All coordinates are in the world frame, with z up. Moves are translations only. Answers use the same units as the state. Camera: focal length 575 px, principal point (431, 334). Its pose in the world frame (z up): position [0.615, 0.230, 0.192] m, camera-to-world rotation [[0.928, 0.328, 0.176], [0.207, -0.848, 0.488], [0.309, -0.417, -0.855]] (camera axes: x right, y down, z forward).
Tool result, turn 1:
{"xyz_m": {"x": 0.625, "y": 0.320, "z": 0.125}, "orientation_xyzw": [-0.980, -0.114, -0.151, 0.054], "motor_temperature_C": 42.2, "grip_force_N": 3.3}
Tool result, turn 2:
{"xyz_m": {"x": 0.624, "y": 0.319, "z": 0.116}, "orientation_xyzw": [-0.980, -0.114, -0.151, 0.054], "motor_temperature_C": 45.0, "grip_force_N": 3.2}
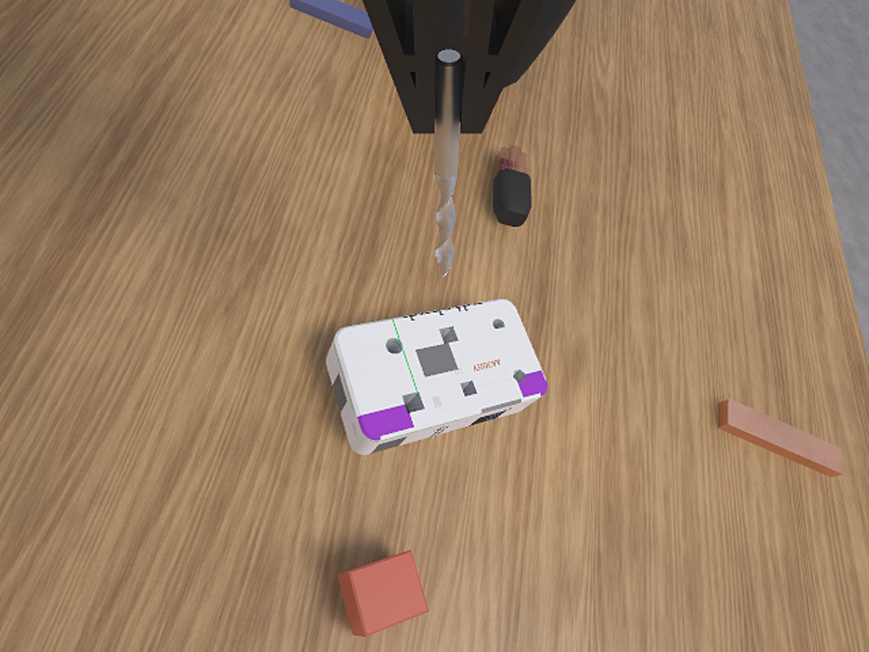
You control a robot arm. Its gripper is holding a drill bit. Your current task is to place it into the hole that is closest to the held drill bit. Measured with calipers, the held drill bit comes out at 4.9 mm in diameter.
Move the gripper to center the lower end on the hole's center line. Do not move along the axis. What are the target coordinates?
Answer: {"x": 0.624, "y": 0.319, "z": 0.116}

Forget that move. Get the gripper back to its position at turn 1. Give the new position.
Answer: {"x": 0.625, "y": 0.320, "z": 0.125}
